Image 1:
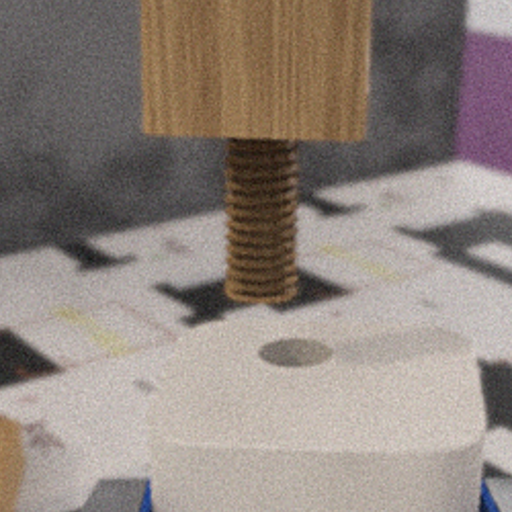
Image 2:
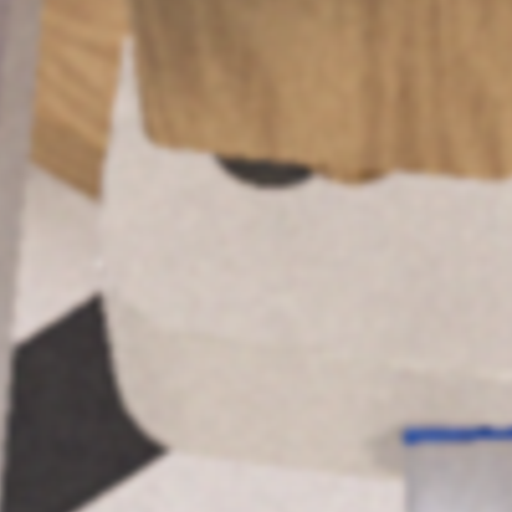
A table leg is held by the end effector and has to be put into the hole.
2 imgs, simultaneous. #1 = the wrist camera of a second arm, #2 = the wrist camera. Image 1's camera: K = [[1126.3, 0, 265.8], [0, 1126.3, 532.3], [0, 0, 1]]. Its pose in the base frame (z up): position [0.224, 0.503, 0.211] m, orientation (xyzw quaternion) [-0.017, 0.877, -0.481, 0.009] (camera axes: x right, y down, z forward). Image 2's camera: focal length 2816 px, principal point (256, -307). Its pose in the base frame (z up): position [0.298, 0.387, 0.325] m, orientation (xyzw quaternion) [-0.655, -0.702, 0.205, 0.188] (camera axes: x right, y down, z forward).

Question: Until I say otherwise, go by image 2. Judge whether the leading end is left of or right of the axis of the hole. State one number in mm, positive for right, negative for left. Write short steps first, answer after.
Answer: Leading end at (354, 128), hole at (272, 126)
Gap along the axis ≈ 9.2 mm
Pushed straight in, it lands at (352, 184)
Its miss has a component of 80.3 px right
Scale that way ≈ 15.76 px/mm
Offset = 80.3 / 15.76 = 5.1 mm
Answer: 5.1
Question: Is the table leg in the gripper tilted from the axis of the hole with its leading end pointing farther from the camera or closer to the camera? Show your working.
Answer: If it were straight, the table leg would be seen about 23° from end-on
It's seen about 24° from end-on
Its rear end leans 24 - 23 = 1° farther from the camera, so its leading end points closer to the camera
Answer: Closer
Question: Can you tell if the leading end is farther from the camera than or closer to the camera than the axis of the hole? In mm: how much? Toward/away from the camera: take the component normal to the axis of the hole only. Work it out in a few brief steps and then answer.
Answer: Image 2: leading end at (354, 128), hole at (272, 126)
Image 1: leading end at (260, 292), hole at (295, 352)
Let g be the gap along the axis, d the offset away from image 2's camera, and s the offset to the right in image 2
s ≈ 5.1 mm
In image 2 it looks -0.2 mm out along the axis: 0.39 g + 0.92 d - 0.03 s = -0.2
In image 1 it looks 6.4 mm out along the axis: 0.92 g + 0.01 d - 0.39 s = 6.4
Solving: g = 9.2 mm, d = -3.9 mm
Answer: 3.9 mm closer
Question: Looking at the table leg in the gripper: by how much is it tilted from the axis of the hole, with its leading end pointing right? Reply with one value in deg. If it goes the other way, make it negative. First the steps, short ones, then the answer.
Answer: Leading end at (354, 128)
10 mm back along its center line: (352, 55)
If it were straight, that would be at (358, 60)
The difference has a component of 5.8 px left
At about 17.46 px/mm, that's 5.8 / 17.46 = 0.3 mm
Its rear end leans asin(0.3 / 10) = 2° that way, so its leading end points right
Answer: 2
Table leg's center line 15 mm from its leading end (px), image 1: (262, 148)
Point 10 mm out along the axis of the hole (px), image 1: (295, 268)
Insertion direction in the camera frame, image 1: [0.01, 0.85, 0.53]
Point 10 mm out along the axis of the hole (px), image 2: (271, 62)
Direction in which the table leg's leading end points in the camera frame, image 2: [0.04, 0.54, 0.84]
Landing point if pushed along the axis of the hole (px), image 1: (262, 371)
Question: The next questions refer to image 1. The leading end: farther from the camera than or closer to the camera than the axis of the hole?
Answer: Closer
